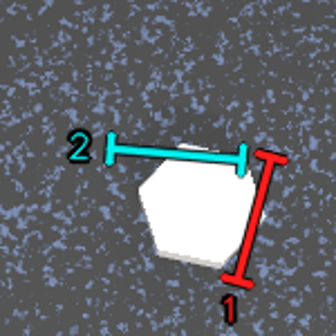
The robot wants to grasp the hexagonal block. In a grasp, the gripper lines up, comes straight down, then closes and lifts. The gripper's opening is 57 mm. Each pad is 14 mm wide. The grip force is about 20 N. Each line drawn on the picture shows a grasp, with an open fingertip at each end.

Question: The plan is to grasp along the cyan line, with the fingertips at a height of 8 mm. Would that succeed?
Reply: No
